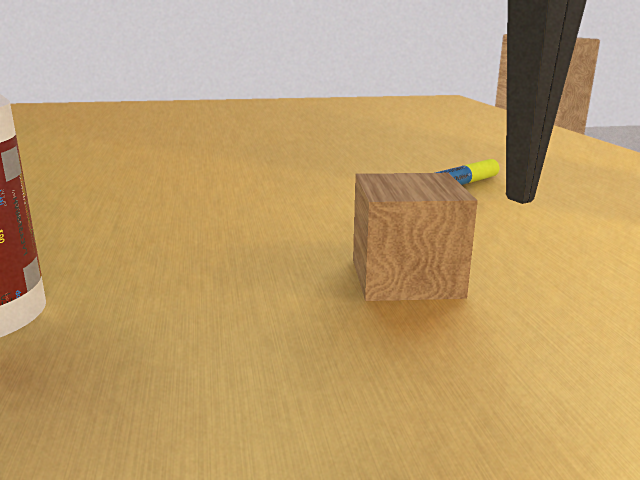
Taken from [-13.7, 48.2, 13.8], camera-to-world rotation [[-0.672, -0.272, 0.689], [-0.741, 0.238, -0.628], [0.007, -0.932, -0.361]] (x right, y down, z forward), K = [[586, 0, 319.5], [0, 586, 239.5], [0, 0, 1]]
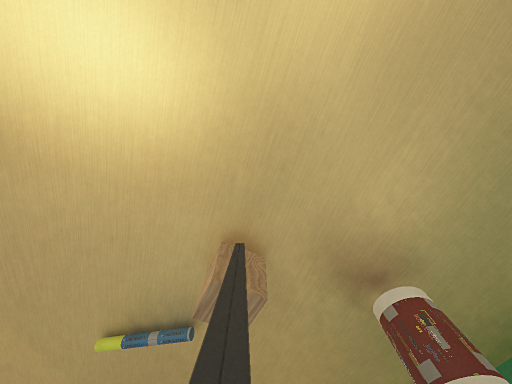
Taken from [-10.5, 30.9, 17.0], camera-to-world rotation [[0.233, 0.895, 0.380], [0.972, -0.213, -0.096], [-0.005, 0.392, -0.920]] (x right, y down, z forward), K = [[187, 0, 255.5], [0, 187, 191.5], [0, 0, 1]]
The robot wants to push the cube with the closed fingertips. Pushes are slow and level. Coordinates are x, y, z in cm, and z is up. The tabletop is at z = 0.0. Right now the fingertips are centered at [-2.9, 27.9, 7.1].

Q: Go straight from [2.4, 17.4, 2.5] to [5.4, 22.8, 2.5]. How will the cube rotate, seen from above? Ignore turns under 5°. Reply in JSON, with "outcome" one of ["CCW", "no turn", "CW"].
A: {"outcome": "CCW"}
